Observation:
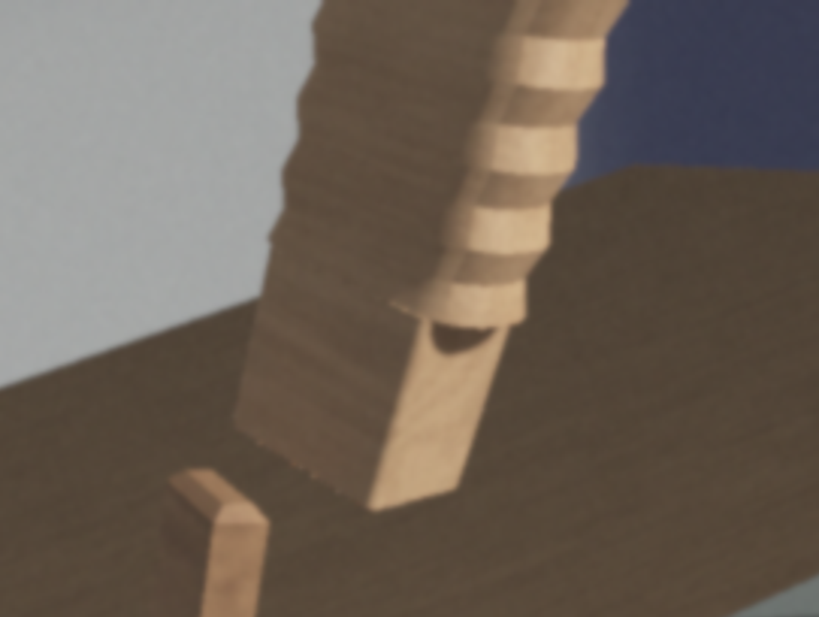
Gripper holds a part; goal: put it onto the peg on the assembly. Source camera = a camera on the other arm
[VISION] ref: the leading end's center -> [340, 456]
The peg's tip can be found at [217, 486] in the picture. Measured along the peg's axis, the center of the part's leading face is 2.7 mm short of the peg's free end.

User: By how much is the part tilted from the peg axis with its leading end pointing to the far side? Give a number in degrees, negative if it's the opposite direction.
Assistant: 9

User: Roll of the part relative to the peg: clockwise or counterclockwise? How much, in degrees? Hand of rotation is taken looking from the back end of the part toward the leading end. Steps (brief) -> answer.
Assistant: Across its leading end, its midline runs from [273, 416] to [415, 501]
Matched to the peg, that would run from [301, 413] to [385, 505]
So it's rolled about 20° counterclockwise
Answer: 20° counterclockwise

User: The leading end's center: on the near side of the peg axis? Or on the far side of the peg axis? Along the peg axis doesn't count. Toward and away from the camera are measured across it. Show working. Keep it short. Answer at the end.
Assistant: Leading end at [340, 456], peg at [217, 486]
Gap along the axis ≈ 2.7 mm
Pushed straight on, it lands at [336, 479]
Its miss has a component of 21.3 px to the far side
Scale that way ≈ 2.57 px/mm
Offset = 21.3 / 2.57 = 8.3 mm
Answer: far side

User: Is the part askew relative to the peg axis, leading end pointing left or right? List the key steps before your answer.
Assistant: Leading end at [340, 456]
30 mm back along its center line: [414, 180]
If it were straight, that would be at [391, 170]
The difference has a component of 21.7 px right
At about 10.19 px/mm, that's 21.7 / 10.19 = 2.1 mm
Its back end leans asin(2.1 / 30) = 4° that way, so its leading end points left
Answer: left

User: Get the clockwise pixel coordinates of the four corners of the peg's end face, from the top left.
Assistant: [185, 470], [211, 469], [251, 503], [224, 504]

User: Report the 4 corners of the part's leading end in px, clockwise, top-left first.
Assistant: [228, 425], [315, 407], [459, 489], [370, 513]

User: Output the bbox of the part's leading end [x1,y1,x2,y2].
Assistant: [228, 407, 459, 513]
